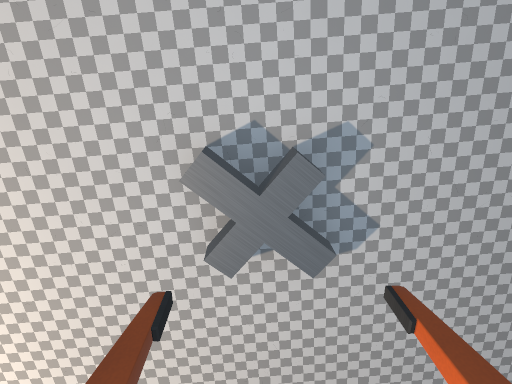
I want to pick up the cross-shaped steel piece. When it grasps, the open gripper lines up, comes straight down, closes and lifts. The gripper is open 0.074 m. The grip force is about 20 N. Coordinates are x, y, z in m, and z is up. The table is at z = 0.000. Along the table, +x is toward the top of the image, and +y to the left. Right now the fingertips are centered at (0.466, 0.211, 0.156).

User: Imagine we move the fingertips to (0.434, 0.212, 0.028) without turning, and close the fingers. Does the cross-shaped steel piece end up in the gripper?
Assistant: No.
